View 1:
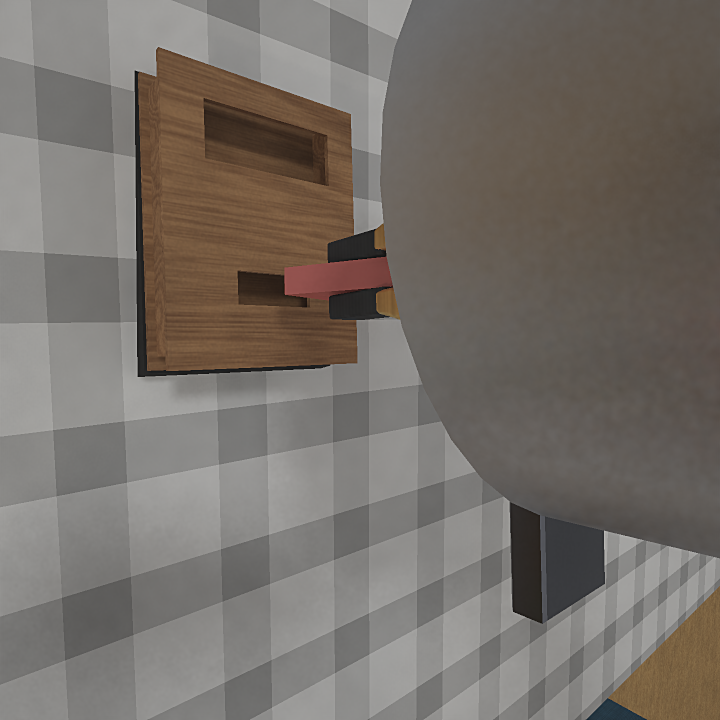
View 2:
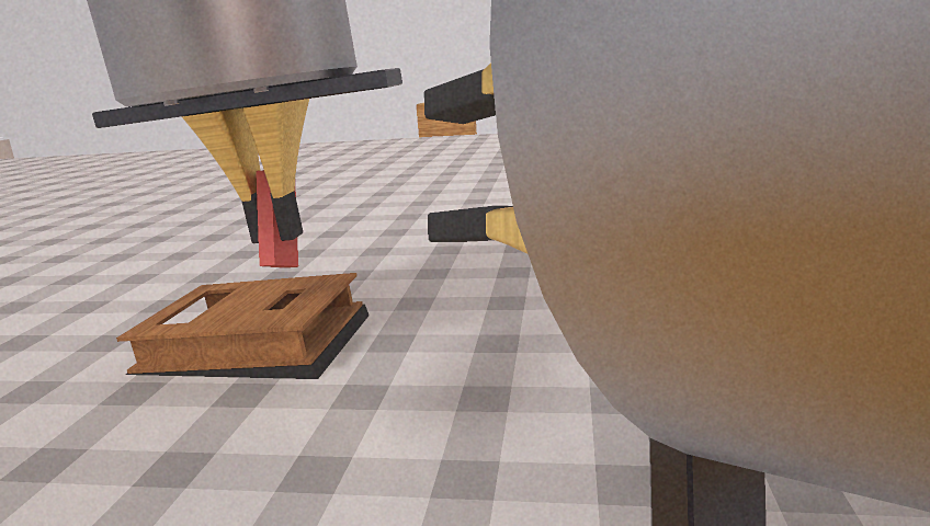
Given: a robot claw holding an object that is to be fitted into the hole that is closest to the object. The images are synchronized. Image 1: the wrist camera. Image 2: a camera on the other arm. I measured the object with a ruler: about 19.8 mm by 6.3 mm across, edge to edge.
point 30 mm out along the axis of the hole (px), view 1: (345, 275)
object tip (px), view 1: (308, 285)
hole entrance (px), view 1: (275, 289)
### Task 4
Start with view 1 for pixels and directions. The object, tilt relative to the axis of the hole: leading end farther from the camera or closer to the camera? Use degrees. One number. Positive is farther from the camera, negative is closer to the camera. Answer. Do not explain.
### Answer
-20
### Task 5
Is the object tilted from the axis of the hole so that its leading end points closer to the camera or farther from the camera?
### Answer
closer
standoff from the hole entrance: 13.1 mm
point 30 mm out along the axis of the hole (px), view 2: (267, 226)
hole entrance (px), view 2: (284, 299)
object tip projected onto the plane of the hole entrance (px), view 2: (286, 297)
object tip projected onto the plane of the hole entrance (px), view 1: (280, 291)
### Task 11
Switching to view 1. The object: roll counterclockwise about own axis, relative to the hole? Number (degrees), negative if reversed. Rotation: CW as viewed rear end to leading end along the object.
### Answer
0
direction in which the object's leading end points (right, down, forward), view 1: [-0.87, 0.00, 0.49]
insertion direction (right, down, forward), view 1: [-0.64, 0.01, 0.77]
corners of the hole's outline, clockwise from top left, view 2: (261, 310), (286, 290), (306, 288), (282, 309)
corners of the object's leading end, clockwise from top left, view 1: (283, 267), (329, 277), (329, 300), (283, 294)
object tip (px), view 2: (279, 266)
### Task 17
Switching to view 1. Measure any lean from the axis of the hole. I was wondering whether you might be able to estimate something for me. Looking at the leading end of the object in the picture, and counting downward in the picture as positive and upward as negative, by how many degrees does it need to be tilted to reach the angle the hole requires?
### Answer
+6°
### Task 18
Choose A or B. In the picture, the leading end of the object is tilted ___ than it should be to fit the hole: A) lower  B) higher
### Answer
B
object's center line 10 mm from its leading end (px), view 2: (278, 241)
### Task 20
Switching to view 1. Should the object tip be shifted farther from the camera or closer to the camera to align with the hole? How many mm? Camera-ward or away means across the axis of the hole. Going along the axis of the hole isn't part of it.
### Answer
closer, 1.4 mm
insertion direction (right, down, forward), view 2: [0.14, 0.95, 0.29]
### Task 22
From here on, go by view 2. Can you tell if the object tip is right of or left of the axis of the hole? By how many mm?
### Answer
right, 0.9 mm
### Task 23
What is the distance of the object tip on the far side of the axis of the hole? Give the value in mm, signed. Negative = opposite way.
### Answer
+1.2
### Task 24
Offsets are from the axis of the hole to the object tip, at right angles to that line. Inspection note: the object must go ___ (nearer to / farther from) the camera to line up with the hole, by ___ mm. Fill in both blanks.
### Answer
Nearer to, 1.2 mm
